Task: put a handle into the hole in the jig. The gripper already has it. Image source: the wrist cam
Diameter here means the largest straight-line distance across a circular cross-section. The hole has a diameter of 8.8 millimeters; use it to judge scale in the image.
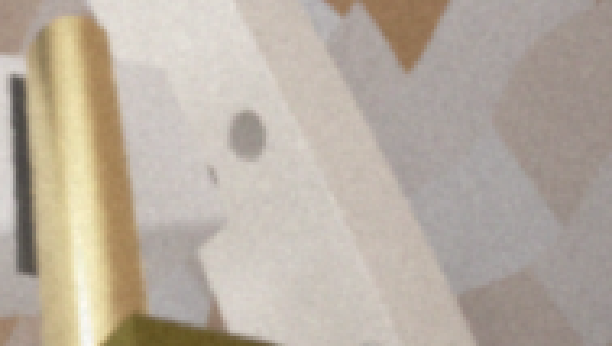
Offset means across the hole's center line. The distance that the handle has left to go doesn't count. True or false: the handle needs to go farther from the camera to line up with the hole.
True
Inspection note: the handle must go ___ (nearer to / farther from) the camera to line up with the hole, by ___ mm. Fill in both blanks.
Farther from, 8.3 mm
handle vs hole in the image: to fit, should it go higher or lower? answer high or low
high
